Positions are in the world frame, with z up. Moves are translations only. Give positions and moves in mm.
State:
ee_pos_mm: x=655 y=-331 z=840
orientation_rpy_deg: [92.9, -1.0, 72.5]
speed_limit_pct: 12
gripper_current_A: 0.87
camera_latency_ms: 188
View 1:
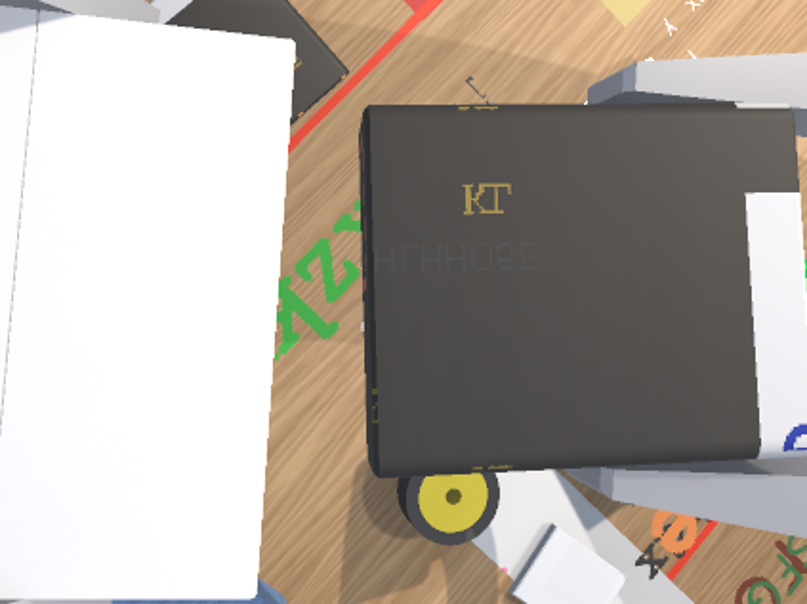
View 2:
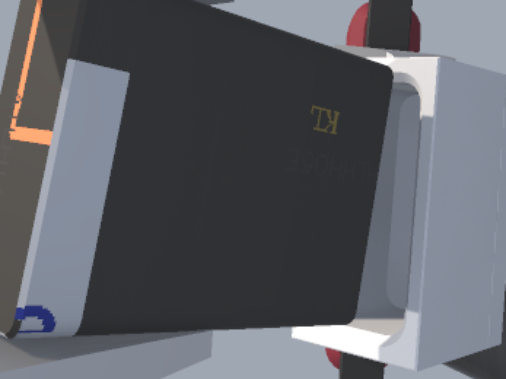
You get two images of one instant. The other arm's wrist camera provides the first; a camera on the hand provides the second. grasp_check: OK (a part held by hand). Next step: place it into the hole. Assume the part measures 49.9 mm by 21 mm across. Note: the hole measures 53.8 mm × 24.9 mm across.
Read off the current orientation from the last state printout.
[92.9, -1.0, 72.5]
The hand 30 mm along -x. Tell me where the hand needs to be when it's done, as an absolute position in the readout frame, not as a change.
x=625 y=-331 z=840
